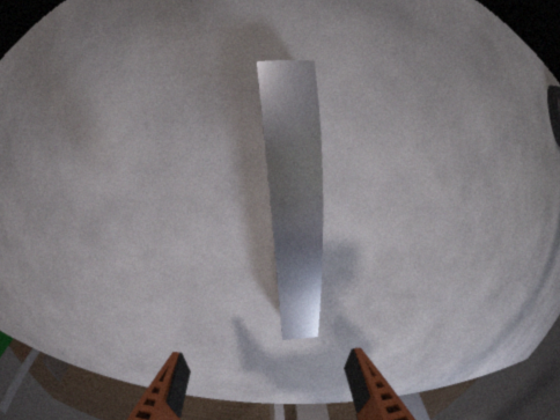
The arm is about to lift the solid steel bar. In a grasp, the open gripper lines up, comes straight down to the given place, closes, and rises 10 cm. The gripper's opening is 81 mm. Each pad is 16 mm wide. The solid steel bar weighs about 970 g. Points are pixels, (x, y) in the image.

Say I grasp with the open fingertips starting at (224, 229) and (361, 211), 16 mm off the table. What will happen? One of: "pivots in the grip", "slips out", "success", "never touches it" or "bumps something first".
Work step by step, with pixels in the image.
Way in: clear.
The fingers overlap it by 11 mm from their tips.
Width at the pads: 27 mm
Once gripped, the pads press on it head-on.
Weight: about 970 g
Center of mass: (294, 216), 1 mm horizontally from the middle of where it's gripped
The pads can hold that.
Answer: success
